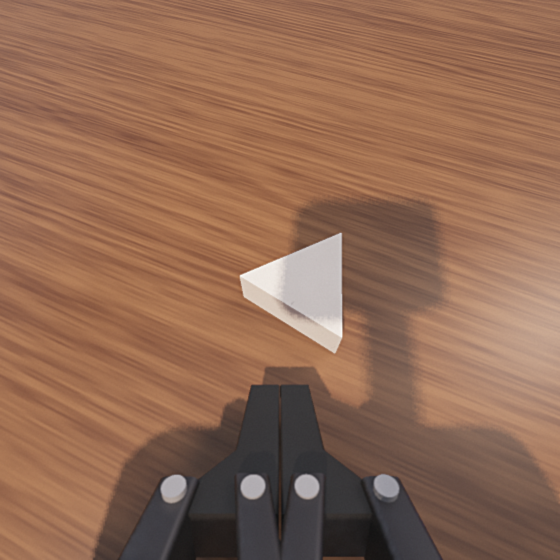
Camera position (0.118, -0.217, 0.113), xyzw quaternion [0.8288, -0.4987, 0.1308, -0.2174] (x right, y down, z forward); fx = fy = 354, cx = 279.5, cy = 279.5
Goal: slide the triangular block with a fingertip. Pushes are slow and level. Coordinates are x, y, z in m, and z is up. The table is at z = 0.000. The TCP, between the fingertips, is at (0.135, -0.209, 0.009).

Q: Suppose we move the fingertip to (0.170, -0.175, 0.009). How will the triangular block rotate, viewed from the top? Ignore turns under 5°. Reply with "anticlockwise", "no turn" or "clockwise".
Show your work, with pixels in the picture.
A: The push goes from (279, 403) to (243, 262).
In the picture, it goes mostly up.
The center of mass is at (306, 290).
The push's line passes left of the center of mass.
Pushing up, left of the center of mass, turns it clockwise.
Answer: clockwise

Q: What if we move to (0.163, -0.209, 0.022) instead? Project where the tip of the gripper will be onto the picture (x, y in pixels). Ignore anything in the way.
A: (326, 302)

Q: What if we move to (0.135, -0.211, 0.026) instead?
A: (290, 396)

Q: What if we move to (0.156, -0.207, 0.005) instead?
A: (308, 341)

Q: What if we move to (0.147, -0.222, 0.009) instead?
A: (339, 388)

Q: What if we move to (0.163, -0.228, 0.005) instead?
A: (377, 351)
